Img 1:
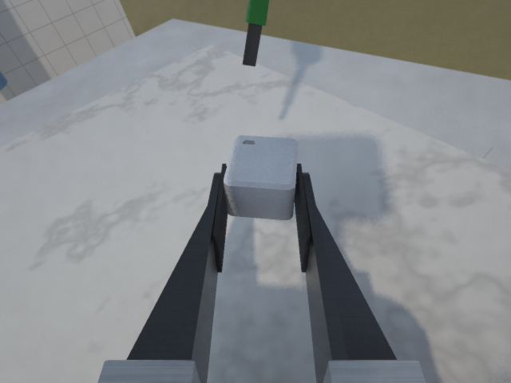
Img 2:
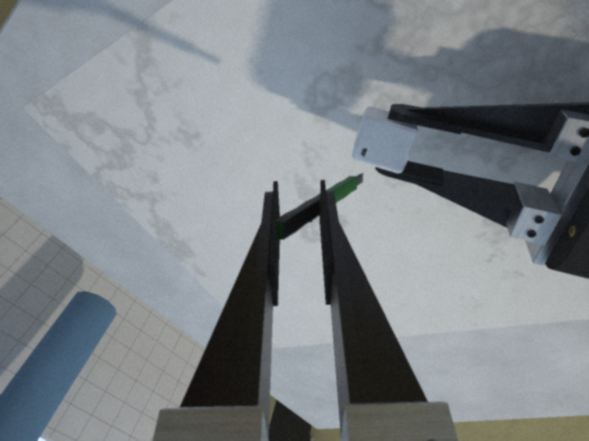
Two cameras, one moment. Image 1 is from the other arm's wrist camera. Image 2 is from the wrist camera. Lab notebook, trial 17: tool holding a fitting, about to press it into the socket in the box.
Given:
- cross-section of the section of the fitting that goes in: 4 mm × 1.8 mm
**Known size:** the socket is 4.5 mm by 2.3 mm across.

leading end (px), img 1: (248, 65)
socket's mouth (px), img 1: (249, 142)
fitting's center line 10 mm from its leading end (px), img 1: (254, 28)
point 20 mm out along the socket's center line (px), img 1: (246, 91)
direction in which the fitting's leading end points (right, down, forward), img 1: [-0.18, 0.86, 0.48]
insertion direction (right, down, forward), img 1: [0.01, 0.69, 0.72]
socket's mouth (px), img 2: (363, 152)
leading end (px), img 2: (361, 177)
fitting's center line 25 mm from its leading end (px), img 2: (341, 190)
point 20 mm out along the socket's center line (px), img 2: (361, 170)
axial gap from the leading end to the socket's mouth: 28.7 mm
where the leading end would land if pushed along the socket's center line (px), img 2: (364, 150)
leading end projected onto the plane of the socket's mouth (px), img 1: (251, 142)

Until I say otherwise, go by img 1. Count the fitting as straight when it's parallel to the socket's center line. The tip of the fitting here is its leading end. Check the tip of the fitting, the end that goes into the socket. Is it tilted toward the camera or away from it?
Toward the camera

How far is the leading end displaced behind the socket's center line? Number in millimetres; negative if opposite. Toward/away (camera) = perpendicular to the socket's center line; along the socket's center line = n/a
-0.2

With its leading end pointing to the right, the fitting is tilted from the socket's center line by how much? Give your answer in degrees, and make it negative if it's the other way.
-12

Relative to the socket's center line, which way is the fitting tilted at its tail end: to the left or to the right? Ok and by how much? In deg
12° right

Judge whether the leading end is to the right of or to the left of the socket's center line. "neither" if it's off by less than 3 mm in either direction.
neither

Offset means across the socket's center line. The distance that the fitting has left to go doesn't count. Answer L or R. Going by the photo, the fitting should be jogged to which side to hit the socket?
L

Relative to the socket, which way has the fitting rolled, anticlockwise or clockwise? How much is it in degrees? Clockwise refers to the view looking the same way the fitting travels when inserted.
Can't tell exactly from this view: somewhere between 16° anticlockwise and 44° anticlockwise. A closer look or another angle would help.

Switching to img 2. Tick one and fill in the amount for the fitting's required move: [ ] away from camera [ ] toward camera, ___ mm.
Away from camera, 0.8 mm

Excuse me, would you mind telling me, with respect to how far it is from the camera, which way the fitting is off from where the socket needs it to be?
Too near the camera

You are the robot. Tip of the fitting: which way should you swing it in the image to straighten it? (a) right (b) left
b

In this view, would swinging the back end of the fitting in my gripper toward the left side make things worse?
Yes
